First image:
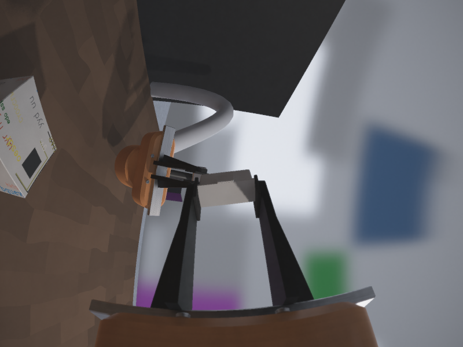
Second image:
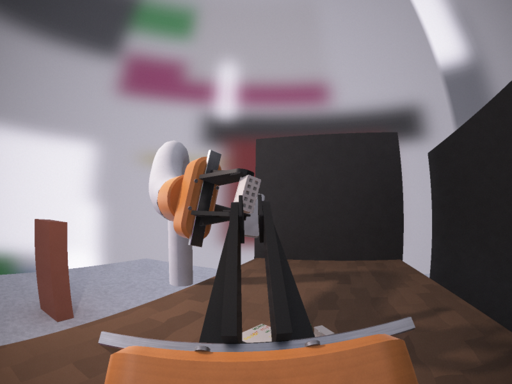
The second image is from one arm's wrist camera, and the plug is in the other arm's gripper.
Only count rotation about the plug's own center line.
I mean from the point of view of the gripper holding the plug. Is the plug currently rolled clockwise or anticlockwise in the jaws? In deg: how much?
Anticlockwise, 4°
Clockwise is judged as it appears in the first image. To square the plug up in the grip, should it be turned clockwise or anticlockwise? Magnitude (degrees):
Clockwise, 4°
